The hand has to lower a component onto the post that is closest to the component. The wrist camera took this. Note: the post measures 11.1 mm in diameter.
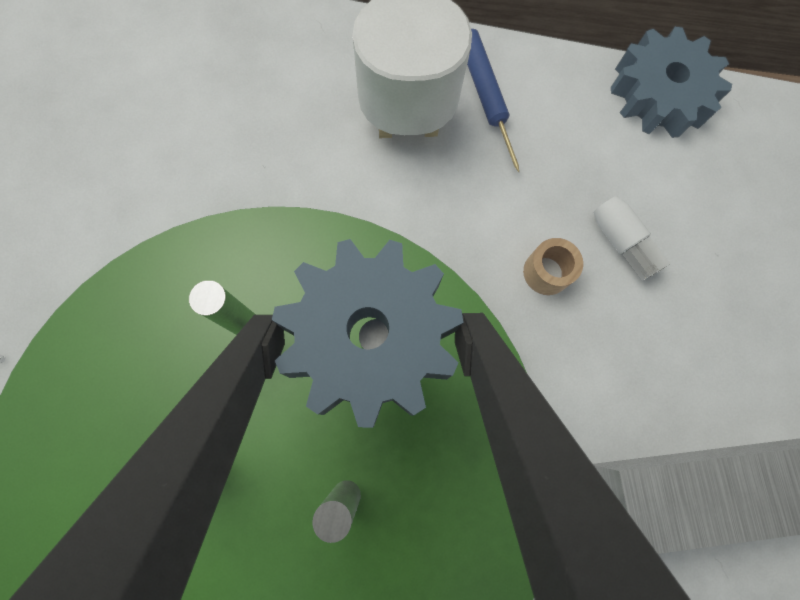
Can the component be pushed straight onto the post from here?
Not yet. Shift the component 1.9 mm right and 1.4 mm up in the image. Then push it straight on.
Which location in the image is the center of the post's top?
(376, 336)
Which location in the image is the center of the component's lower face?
(369, 336)
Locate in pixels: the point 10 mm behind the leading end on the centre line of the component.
(368, 330)
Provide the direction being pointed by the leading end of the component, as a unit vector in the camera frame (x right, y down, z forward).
[-0.03, 0.24, 0.97]
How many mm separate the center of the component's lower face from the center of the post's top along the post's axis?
Can't tell exactly when looking along the axis: probably 0 to 15 mm. A look from the side would help.
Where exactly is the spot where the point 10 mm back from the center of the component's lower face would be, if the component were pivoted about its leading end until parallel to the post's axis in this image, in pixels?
(368, 330)
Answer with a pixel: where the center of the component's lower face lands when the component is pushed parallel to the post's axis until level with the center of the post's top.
(370, 340)
